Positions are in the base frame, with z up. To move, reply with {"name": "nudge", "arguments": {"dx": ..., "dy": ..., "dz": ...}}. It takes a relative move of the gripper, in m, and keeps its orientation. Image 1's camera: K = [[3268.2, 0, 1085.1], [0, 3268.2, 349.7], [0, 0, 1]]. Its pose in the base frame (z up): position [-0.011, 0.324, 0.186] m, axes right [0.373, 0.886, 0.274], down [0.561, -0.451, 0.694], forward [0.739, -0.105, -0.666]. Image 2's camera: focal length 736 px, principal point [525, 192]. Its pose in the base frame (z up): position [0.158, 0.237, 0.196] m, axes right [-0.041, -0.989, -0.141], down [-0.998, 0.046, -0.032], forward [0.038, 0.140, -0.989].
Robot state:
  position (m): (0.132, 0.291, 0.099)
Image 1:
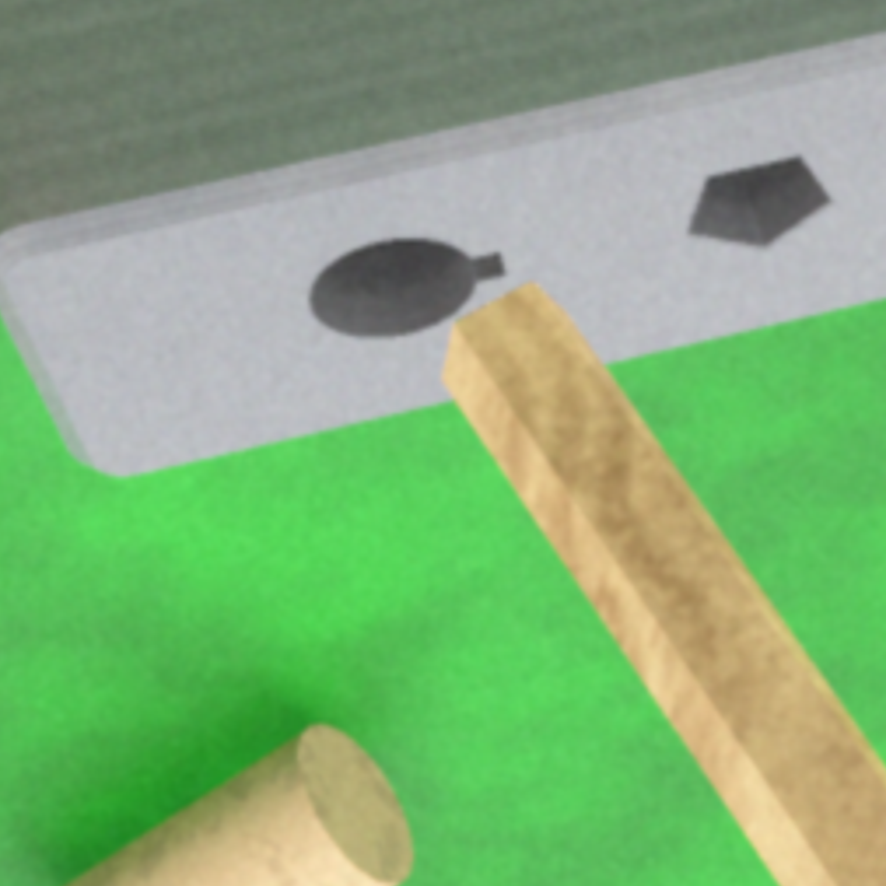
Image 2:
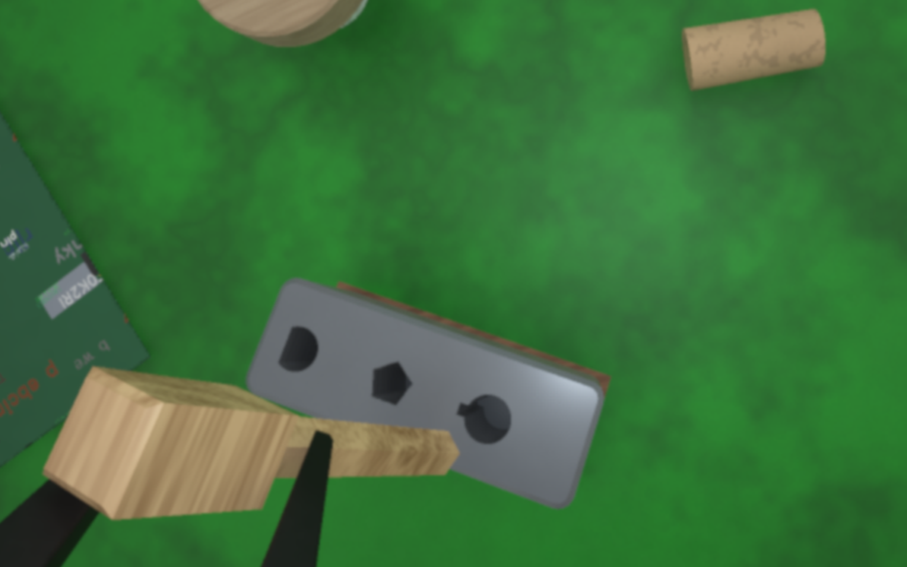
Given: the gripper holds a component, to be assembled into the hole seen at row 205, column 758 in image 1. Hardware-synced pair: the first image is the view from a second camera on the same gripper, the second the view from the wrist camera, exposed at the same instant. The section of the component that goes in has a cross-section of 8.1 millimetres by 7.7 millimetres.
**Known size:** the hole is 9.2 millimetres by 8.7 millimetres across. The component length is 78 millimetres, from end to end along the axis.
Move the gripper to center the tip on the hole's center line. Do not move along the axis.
{"name": "nudge", "arguments": {"dx": 0.013, "dy": 0.013, "dz": -0.001}}
